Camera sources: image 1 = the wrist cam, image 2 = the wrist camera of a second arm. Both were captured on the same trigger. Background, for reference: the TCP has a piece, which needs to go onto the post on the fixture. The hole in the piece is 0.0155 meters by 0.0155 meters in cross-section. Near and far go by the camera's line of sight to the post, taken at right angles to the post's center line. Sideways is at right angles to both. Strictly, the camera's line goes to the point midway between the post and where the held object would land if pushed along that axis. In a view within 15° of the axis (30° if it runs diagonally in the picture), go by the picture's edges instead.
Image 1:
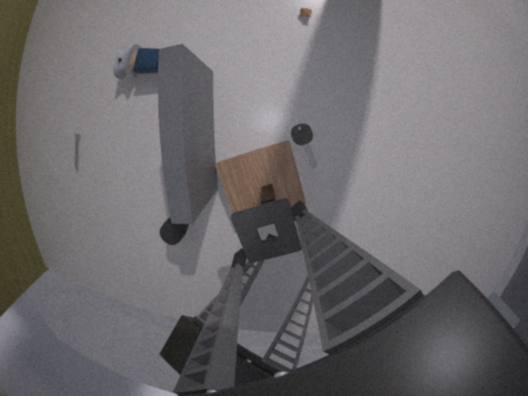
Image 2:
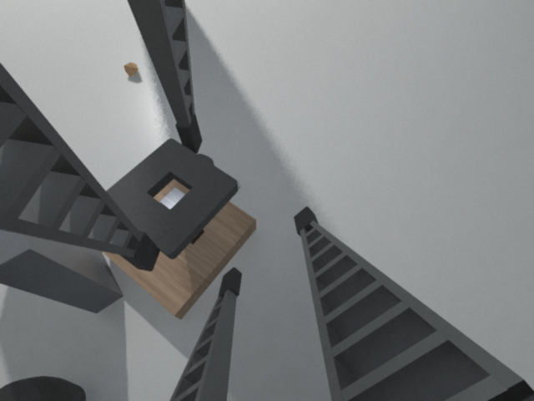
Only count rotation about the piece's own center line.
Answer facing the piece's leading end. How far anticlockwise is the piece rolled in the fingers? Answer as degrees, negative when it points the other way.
26

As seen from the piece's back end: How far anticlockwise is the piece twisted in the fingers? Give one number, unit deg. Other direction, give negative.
-26
